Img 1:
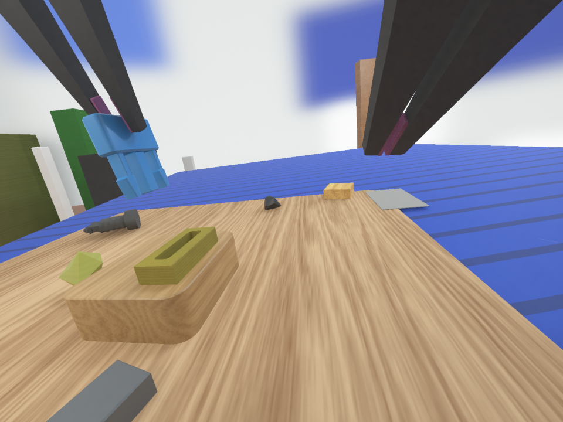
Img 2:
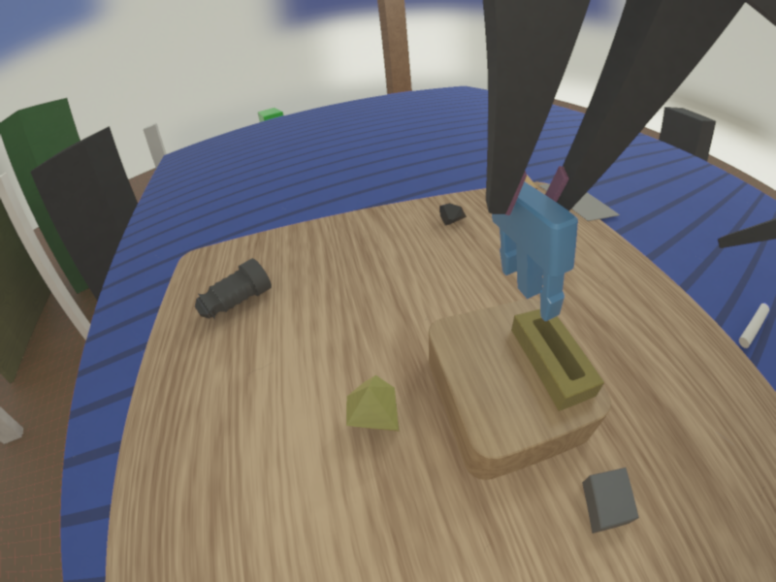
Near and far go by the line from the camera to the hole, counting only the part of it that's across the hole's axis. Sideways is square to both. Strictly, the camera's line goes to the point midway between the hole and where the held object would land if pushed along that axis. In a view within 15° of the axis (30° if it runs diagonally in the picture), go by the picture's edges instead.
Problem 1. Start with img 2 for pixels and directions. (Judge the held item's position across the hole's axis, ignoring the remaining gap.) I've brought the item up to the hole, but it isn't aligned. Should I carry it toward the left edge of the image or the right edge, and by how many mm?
The right edge, 18 mm

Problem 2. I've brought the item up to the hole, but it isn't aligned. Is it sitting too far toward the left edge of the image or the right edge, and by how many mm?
The left edge, 18 mm

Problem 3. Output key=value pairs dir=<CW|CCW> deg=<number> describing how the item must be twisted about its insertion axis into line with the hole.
dir=CW deg=4

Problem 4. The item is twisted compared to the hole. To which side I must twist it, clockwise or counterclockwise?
Clockwise

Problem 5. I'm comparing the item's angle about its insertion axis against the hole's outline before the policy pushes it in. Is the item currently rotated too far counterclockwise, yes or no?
Yes.

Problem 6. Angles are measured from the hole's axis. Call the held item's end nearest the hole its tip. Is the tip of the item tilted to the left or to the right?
The tip is tilted to the right.

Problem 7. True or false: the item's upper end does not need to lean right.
false

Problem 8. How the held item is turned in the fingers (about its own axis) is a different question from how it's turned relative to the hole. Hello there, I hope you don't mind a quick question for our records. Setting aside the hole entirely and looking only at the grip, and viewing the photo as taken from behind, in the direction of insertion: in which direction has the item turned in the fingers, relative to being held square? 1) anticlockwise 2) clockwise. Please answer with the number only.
1

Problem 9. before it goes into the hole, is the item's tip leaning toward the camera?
no

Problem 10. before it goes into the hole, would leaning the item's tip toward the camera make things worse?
no
